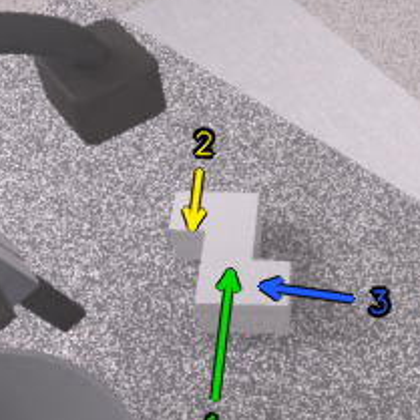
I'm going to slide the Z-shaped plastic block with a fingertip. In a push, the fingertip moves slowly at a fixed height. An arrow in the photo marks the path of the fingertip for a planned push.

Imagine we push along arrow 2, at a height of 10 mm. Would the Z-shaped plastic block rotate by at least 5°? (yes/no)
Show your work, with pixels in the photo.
The push goes from [199, 171] to [192, 227].
In the photo, it goes mostly down.
The center of mass is at [231, 260]. Projected to the push's height, it's at [231, 265].
The push's line passes left of the center of mass.
Pushing down, left of the center of mass, turns it counterclockwise.
Answer: yes
